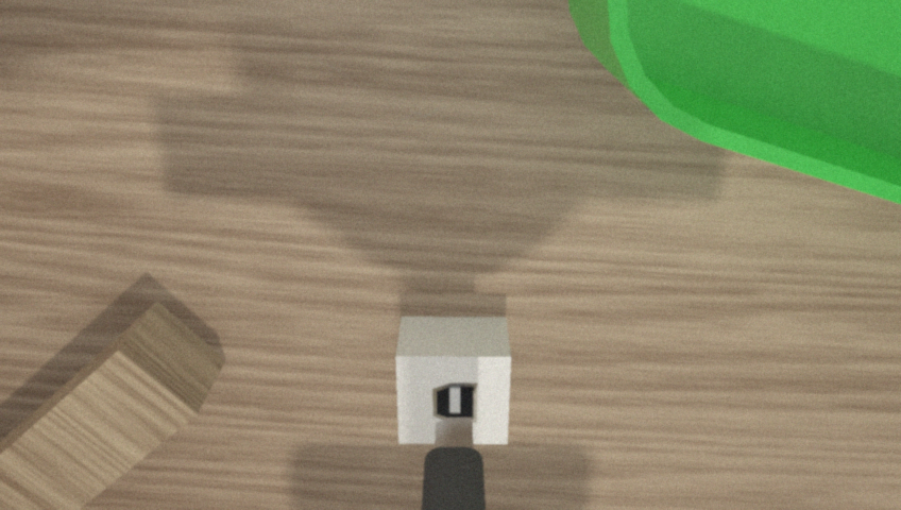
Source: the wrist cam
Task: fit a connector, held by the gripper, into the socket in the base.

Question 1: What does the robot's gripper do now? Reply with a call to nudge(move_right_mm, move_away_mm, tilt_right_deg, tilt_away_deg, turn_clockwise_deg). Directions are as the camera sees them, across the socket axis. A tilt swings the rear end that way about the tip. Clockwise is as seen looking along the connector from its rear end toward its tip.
nudge(0.2, 0.0, 0, 0, 0)
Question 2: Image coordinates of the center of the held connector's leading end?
(453, 433)
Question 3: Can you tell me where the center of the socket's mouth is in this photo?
(455, 402)
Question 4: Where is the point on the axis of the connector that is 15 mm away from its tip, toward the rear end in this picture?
(453, 485)
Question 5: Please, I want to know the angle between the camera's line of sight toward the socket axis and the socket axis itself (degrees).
36°
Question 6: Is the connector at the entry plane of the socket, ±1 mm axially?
No
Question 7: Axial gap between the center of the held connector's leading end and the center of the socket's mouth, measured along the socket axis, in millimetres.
10.1 mm
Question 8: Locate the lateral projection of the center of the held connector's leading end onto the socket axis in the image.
(455, 433)
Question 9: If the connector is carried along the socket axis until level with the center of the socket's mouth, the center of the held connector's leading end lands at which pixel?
(454, 402)
